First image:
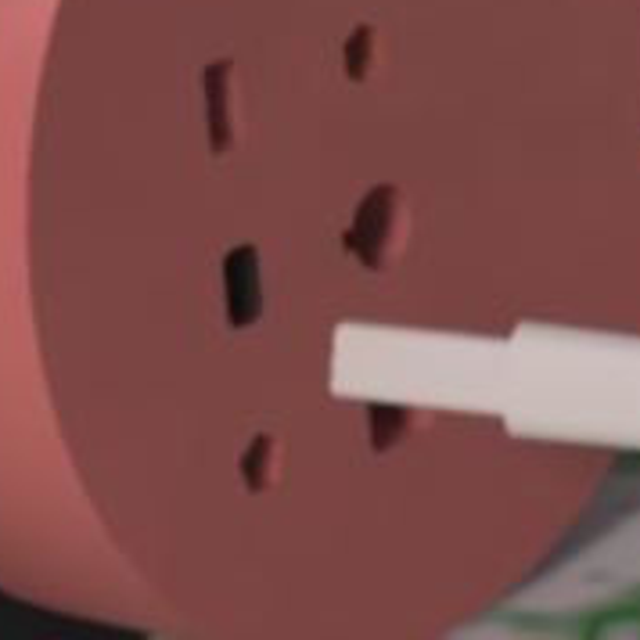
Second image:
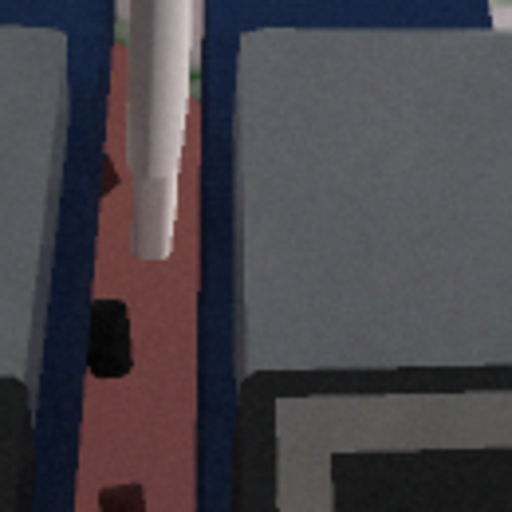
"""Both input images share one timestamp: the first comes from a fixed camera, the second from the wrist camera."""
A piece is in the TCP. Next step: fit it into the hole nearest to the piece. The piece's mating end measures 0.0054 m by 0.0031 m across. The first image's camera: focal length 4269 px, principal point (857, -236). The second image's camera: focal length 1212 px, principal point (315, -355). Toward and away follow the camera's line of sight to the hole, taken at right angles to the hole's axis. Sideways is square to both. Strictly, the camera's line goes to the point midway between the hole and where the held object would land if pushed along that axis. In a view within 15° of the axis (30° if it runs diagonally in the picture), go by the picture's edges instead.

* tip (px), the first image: (342, 358)
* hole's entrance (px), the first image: (242, 286)
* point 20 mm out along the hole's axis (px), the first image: (449, 318)
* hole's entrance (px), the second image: (108, 337)
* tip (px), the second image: (153, 227)
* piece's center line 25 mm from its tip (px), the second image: (160, 32)
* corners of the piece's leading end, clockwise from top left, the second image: (139, 193), (177, 196), (168, 263), (129, 259)
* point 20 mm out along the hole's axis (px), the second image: (177, 216)
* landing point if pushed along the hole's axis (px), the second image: (119, 288)
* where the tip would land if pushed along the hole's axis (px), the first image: (235, 340)

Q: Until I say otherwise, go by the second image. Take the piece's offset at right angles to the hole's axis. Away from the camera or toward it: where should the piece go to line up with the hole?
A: Toward it

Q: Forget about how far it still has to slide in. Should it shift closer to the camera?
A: Yes

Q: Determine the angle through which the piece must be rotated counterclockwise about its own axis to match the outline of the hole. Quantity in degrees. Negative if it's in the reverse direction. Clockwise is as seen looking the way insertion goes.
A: 15

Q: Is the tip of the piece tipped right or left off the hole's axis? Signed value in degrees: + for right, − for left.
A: 14

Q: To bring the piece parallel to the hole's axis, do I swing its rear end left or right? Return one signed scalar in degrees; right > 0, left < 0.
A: 14

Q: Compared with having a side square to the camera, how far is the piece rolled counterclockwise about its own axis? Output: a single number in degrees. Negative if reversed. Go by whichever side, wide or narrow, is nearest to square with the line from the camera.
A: -6

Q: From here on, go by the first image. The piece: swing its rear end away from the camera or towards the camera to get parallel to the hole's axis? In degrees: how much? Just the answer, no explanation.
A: towards, 14°
